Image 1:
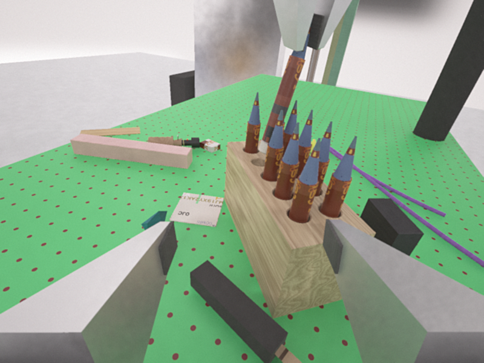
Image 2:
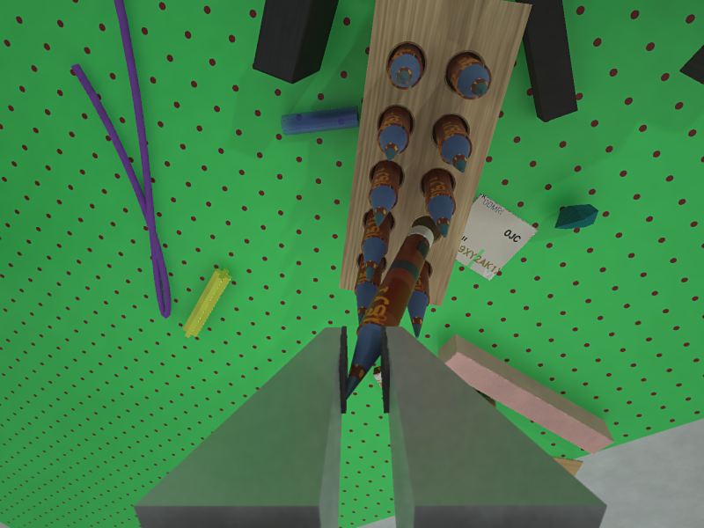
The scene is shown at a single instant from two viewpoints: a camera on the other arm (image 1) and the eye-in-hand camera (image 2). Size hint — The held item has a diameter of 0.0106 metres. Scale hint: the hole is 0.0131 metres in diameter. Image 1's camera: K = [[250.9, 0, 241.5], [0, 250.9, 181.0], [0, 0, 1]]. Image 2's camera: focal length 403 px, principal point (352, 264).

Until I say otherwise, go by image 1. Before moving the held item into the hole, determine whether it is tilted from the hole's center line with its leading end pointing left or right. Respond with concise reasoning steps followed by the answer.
Leading end at (265, 152)
50 mm back along its center line: (289, 82)
If it were straight, that would be at (275, 81)
The difference has a component of 13.8 px right
At about 1.57 px/mm, that's 13.8 / 1.57 = 8.8 mm
Its tail end leans asin(8.8 / 50) = 10° that way, so its leading end points left
Answer: Left
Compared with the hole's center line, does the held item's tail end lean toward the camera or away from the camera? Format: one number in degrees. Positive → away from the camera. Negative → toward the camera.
7
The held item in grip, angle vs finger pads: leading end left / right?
Left
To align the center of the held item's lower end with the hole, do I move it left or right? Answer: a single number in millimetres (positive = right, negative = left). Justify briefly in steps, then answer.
Leading end at (265, 152), hole at (259, 161)
Gap along the axis ≈ 8.4 mm
Pushed straight in, it lands at (263, 162)
Its miss has a component of 3.6 px right
Scale that way ≈ 1.32 px/mm
Offset = 3.6 / 1.32 = 2.7 mm
Answer: -2.7
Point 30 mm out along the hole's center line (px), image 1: (265, 123)
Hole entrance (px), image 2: (426, 230)
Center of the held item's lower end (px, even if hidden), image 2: (421, 236)
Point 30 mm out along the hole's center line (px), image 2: (428, 266)
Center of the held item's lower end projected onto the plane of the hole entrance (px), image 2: (420, 227)
